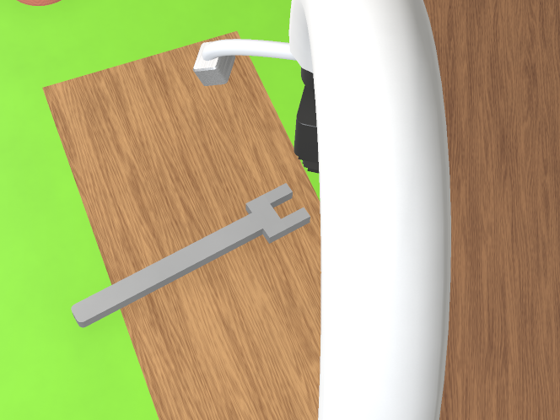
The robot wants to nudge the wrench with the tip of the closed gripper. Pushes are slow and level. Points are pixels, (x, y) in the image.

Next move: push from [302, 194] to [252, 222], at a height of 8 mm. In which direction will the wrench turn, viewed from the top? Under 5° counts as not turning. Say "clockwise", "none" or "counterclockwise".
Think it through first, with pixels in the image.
In the image, it goes mostly left.
The center of mass is at [200, 253].
The push's line passes through the center of mass.
Pushing left, through the center of mass, slides it with almost no turn.
Answer: none
